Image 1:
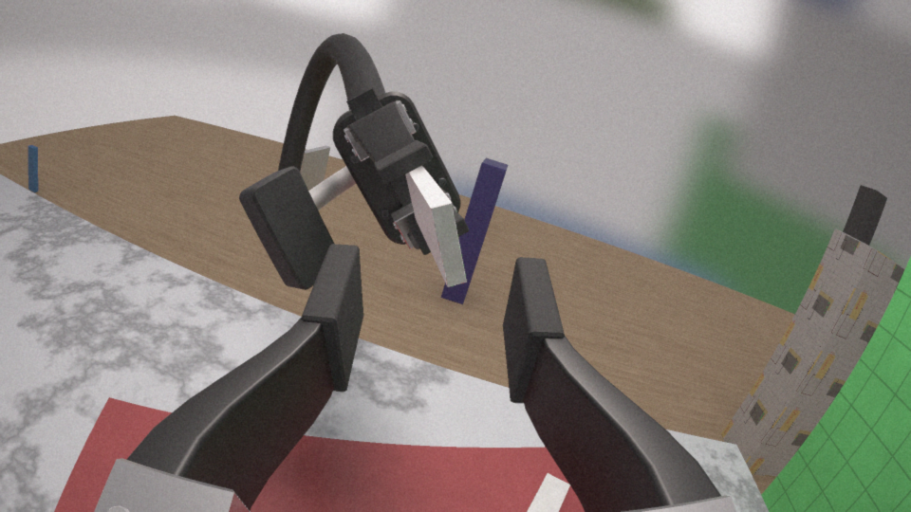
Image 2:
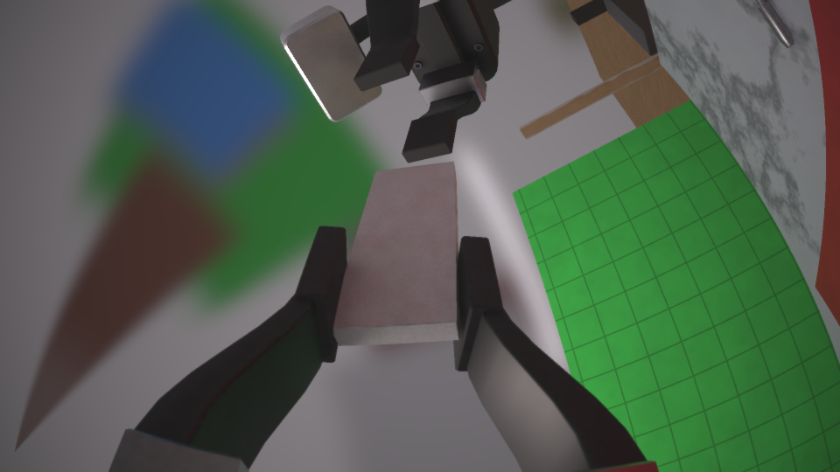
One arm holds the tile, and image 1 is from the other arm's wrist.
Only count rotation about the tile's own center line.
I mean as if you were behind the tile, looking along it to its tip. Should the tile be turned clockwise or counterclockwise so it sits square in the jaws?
clockwise
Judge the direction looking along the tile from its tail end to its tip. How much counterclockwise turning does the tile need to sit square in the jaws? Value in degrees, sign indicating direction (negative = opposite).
-15
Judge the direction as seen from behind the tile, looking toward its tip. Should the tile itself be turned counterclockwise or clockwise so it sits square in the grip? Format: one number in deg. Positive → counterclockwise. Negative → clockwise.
-15
